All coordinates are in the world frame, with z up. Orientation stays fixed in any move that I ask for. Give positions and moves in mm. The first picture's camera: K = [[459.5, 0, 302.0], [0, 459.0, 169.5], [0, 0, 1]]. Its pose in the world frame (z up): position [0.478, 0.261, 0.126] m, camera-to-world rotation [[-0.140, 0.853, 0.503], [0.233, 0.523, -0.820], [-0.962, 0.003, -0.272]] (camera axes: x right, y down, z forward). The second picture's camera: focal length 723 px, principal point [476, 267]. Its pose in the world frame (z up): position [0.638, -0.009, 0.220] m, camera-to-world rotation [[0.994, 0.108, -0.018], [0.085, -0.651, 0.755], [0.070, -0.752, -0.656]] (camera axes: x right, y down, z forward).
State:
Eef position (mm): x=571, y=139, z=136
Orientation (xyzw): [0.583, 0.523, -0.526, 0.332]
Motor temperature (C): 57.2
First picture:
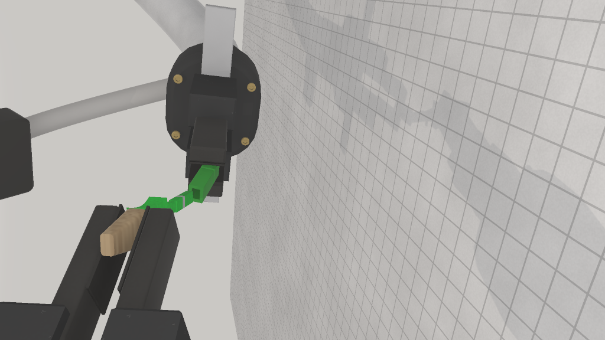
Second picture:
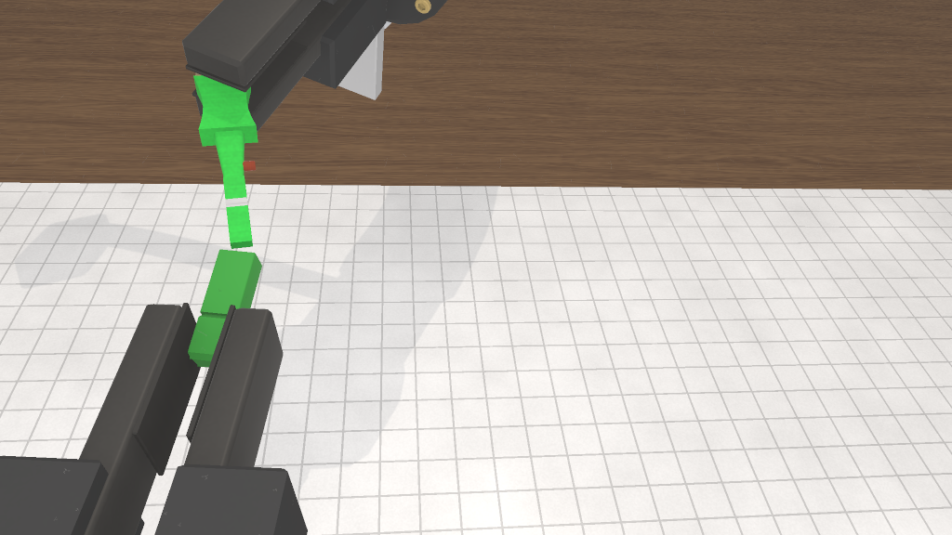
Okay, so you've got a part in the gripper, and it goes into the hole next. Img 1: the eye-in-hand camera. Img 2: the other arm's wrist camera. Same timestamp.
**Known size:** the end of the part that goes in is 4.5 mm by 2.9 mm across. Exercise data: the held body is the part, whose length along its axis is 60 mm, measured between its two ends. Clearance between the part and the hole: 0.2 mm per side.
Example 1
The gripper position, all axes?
x=571, y=139, z=136
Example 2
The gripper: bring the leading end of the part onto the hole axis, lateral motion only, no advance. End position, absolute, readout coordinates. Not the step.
x=571, y=140, z=134
